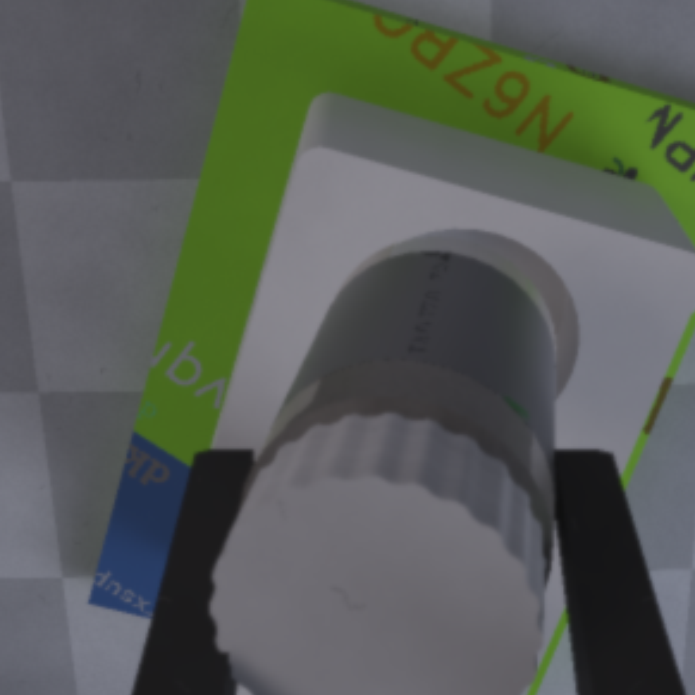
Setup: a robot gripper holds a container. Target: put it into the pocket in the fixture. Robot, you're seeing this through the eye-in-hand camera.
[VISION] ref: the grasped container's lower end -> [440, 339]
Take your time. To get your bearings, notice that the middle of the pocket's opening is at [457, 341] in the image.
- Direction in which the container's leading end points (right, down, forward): [0.15, -0.30, 0.94]

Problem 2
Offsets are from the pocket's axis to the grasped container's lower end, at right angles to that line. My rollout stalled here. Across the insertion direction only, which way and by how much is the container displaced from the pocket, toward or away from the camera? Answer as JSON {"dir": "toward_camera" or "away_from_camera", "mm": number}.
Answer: {"dir": "toward_camera", "mm": 15.4}

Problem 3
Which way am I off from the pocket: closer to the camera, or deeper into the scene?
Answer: Closer to the camera.

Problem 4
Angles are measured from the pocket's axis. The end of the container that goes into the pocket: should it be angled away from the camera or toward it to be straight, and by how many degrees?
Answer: Toward the camera, 3°

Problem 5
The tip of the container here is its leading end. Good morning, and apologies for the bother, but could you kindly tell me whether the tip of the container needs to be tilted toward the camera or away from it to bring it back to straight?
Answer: Toward
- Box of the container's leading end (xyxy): [342, 245, 541, 429]

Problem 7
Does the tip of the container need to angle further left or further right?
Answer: Further left
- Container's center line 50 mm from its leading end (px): [394, 534]
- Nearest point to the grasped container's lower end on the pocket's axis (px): [469, 427]
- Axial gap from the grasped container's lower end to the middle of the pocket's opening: 28.6 mm
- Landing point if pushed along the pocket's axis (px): [432, 263]
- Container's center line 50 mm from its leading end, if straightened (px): [462, 552]
